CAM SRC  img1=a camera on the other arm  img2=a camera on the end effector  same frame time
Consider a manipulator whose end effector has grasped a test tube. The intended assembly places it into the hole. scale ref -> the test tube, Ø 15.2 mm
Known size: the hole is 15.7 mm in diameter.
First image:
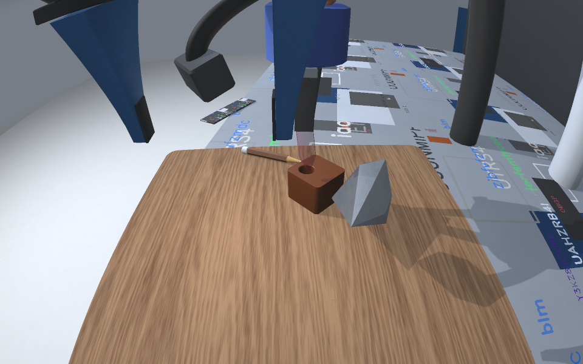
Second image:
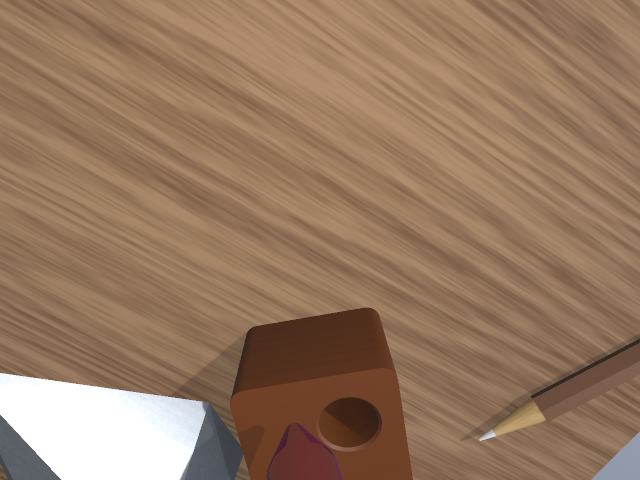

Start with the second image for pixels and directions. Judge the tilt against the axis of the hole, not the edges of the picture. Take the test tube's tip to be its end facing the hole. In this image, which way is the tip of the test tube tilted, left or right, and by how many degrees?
Left, 9 degrees
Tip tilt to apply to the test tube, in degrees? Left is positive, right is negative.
-9°
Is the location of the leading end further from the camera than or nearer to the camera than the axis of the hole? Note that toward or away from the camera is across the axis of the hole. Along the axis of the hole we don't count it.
nearer
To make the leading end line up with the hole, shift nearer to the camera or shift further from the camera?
further
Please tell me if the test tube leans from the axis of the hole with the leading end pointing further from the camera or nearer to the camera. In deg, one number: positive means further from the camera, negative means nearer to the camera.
+1
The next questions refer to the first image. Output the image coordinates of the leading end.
(309, 169)
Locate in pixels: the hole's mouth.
(306, 169)
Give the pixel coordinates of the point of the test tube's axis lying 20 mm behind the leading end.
(306, 149)
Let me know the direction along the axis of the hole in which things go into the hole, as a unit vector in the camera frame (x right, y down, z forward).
[0.02, 0.80, 0.60]
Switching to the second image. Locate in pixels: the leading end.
(294, 429)
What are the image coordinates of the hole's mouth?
(349, 424)
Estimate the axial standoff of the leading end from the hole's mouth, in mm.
10
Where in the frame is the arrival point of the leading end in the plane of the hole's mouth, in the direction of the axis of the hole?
(295, 401)
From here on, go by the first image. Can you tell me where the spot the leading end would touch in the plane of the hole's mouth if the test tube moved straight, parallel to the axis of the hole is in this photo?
(308, 178)
